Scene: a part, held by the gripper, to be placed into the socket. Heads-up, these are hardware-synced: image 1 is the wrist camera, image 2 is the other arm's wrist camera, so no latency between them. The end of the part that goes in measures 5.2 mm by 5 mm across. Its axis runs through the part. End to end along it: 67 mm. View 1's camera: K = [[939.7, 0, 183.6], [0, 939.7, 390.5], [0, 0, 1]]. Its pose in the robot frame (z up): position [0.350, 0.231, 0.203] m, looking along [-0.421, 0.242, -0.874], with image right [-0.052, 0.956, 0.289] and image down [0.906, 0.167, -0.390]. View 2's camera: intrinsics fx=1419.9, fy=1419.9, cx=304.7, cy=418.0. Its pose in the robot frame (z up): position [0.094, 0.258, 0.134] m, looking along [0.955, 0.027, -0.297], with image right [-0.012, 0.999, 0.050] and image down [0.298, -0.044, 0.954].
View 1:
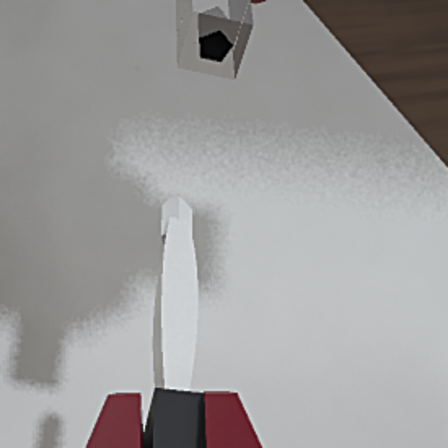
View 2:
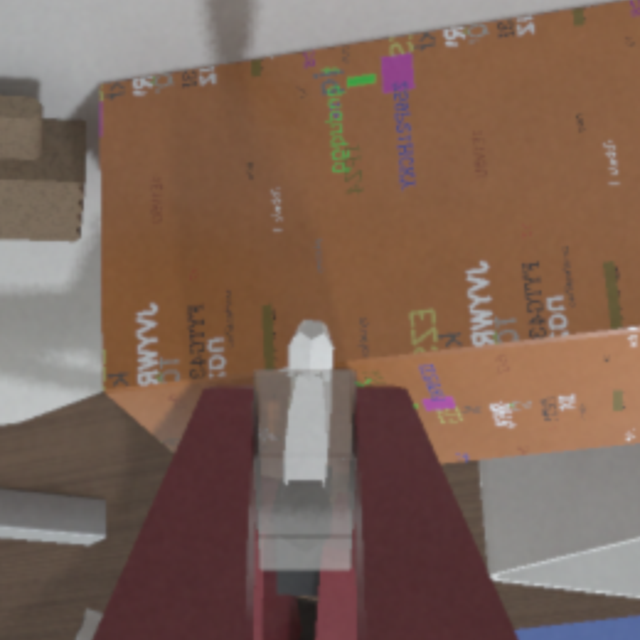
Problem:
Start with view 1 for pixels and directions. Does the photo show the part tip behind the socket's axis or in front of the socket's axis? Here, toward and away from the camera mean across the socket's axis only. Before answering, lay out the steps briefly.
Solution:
View 1: tip at (176, 202), socket at (214, 46)
View 2: tip at (312, 329), socket at (305, 529)
Let g be the gap along the axis, d the offset away from view 1's camera, and s the offset to the right in view 1
s ≈ -7.3 mm
In view 1 it looks 24.6 mm out along the axis: 0.53 g + 0.85 d + 0.04 s = 24.6
In view 2 it looks -23.7 mm out along the axis: 0.45 g - 0.86 d + 0.26 s = -23.7
Solving: g = 3.4 mm, d = 27.1 mm
Final answer: behind
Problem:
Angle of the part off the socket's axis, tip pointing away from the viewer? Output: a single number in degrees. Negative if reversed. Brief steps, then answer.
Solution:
Tip at (176, 202)
50 mm back along its center line: (173, 441)
If it were straight, that would be at (181, 437)
The difference has a component of 3.6 px away from the viewer
At about 4.11 px/mm, that's 3.6 / 4.11 = 0.9 mm
Its back end leans asin(0.9 / 50) = 1° that way, so its tip points toward the viewer
Final answer: -1
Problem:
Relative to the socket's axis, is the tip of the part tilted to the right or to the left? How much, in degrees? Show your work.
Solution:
Tip at (176, 202)
50 mm back along its center line: (173, 441)
If it were straight, that would be at (181, 437)
The difference has a component of 8.7 px to the left
At about 7.09 px/mm, that's 8.7 / 7.09 = 1.2 mm
Its back end leans asin(1.2 / 50) = 1° that way, so its tip points to the right
Final answer: 1° right
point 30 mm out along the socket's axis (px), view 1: (223, 173)
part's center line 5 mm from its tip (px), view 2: (311, 351)
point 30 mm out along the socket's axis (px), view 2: (305, 637)
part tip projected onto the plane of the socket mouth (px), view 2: (312, 312)
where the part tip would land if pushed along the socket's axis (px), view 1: (176, 189)
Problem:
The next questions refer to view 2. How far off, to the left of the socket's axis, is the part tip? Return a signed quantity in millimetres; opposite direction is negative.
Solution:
-0.7
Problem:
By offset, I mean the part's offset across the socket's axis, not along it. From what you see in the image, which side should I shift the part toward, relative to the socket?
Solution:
The left
